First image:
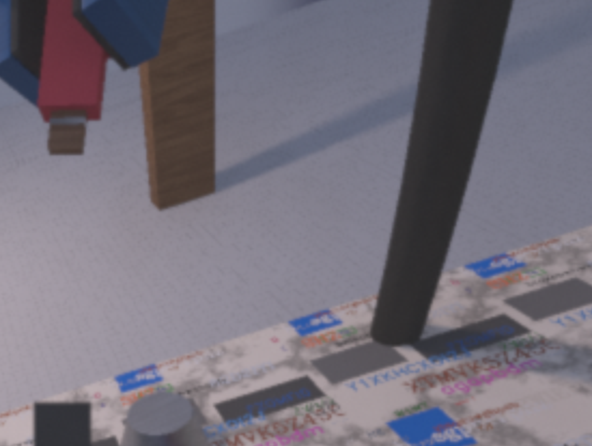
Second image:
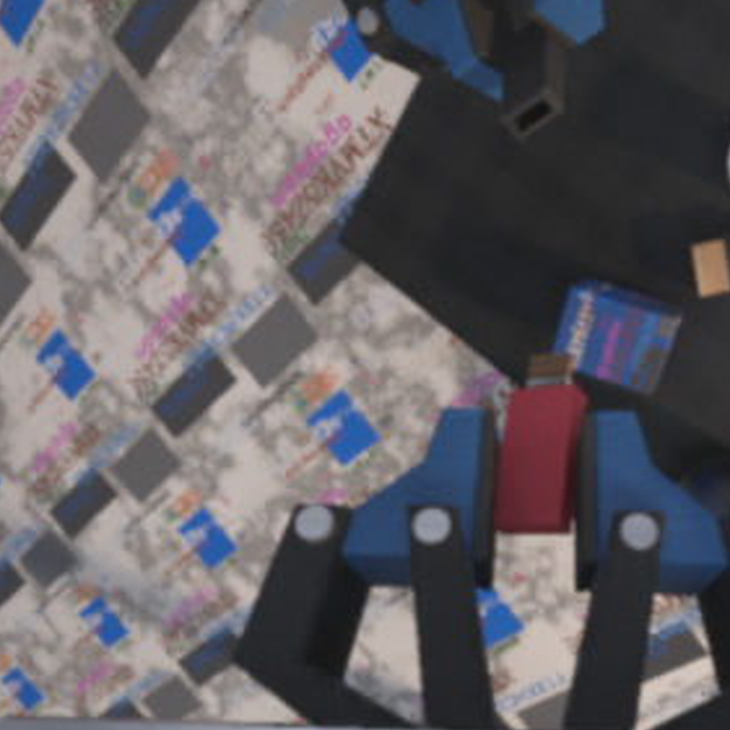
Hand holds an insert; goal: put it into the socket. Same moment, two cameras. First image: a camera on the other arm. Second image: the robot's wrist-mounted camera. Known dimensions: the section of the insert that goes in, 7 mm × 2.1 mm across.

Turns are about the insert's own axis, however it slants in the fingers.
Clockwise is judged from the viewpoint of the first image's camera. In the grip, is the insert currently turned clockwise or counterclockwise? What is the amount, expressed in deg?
clockwise, 25°

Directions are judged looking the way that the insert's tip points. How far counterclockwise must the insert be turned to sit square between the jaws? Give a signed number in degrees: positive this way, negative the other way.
-25

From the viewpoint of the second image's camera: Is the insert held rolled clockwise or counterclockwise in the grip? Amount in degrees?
counterclockwise, 25°
